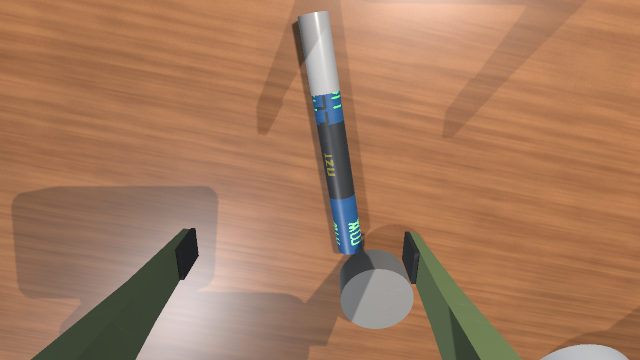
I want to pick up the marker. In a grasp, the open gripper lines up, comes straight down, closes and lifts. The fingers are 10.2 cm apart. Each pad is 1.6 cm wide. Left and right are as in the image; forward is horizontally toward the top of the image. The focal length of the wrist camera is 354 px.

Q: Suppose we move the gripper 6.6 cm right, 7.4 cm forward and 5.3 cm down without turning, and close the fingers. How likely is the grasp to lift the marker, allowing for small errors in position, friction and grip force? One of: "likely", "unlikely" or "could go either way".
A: unlikely

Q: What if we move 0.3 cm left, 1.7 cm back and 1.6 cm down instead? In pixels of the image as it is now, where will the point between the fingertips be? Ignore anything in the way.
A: (297, 256)

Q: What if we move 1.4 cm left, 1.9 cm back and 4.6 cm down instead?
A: (283, 232)
